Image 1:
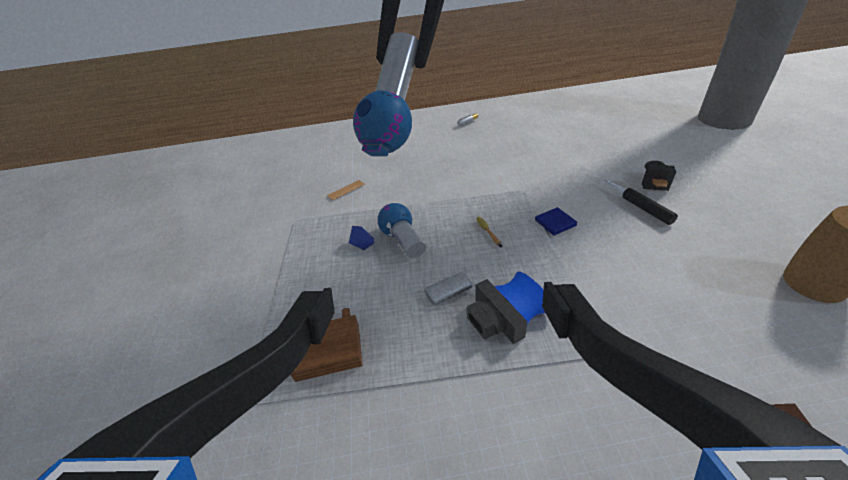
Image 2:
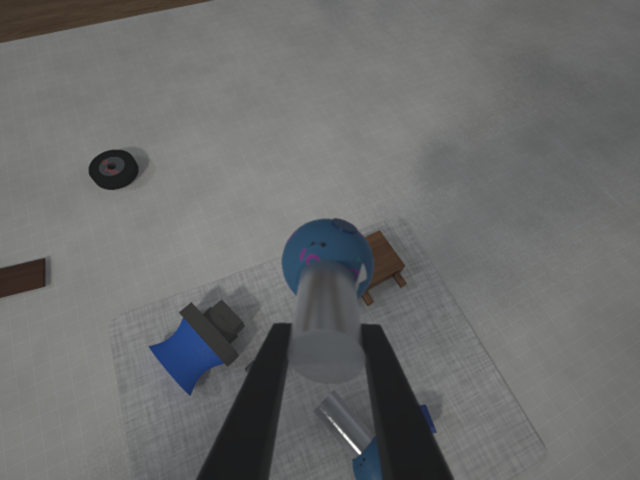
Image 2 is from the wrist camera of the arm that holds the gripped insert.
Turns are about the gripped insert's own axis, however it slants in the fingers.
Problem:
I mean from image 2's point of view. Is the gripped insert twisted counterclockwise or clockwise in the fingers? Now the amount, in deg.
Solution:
21.1 degrees clockwise
